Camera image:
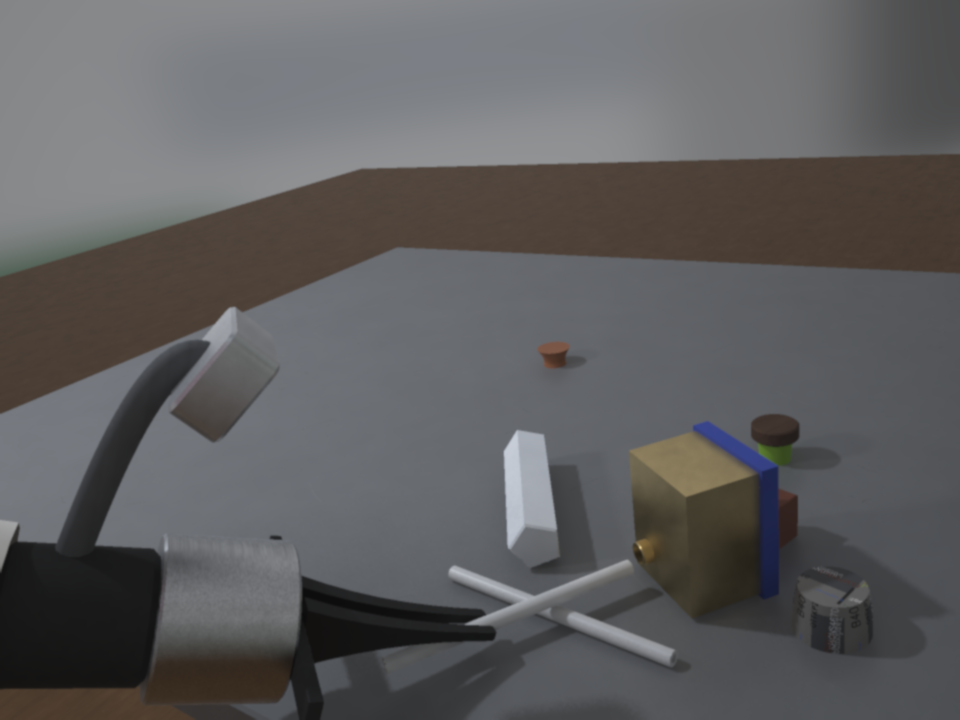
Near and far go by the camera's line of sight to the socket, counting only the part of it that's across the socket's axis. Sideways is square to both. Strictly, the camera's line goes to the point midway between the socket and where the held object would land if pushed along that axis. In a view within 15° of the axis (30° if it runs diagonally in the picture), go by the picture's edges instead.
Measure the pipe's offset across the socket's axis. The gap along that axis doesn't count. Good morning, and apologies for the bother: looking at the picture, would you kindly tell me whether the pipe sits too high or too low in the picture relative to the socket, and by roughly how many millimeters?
Too low, by 4.9 mm
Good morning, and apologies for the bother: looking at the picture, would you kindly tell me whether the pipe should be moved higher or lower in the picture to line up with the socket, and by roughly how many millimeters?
Higher, by 4.9 mm
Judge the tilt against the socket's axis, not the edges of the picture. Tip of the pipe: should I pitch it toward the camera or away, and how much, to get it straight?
Toward, 4°
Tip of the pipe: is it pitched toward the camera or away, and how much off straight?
Away, 4°
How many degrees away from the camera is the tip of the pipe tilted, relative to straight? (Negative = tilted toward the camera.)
4°
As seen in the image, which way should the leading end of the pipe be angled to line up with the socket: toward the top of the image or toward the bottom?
bottom
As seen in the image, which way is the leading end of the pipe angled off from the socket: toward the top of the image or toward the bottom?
top
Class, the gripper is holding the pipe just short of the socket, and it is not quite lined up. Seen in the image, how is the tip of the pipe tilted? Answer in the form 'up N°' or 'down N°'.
up 3°
